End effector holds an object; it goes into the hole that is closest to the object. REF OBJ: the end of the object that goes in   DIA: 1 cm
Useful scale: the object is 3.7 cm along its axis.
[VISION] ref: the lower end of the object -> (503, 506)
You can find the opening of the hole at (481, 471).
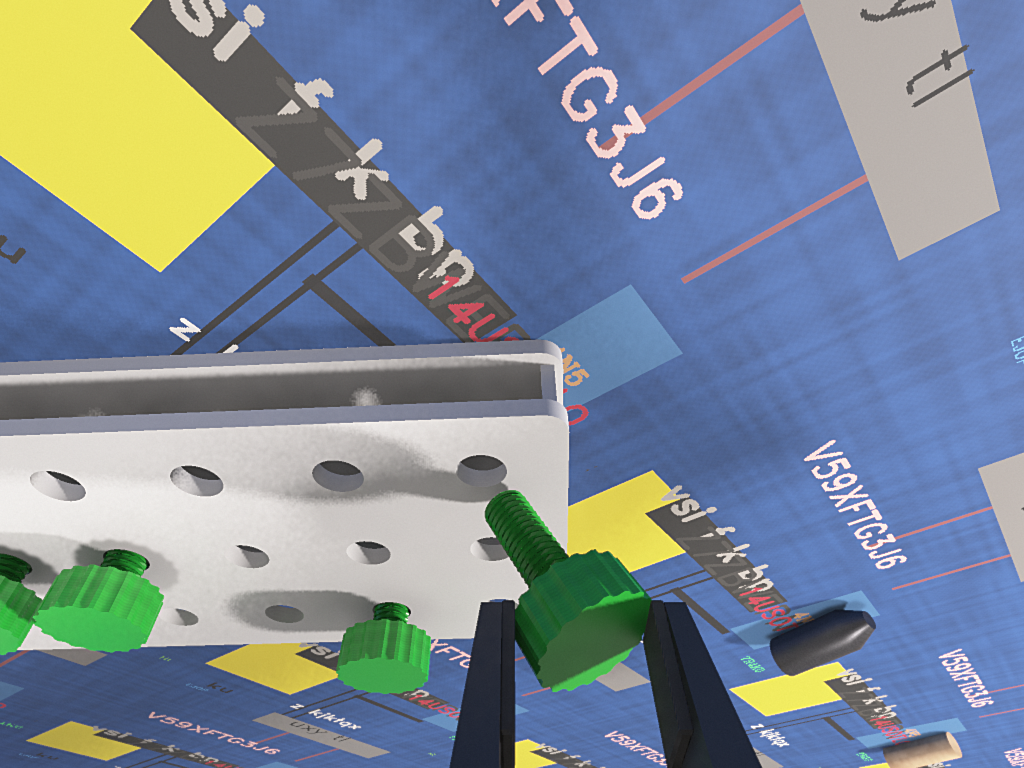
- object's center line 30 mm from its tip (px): (577, 613)
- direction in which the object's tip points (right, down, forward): [-0.45, -0.49, 0.74]
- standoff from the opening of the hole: 4.0 mm
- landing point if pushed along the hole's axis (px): (504, 491)

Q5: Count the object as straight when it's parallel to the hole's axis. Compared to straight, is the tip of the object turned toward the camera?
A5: No

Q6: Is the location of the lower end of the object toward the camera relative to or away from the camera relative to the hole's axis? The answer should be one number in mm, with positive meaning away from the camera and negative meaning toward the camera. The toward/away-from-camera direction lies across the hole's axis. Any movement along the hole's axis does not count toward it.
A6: 7.0

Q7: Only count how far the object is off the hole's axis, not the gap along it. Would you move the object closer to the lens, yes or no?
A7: Yes

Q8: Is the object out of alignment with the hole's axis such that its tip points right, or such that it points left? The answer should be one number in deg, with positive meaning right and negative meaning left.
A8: -26.3
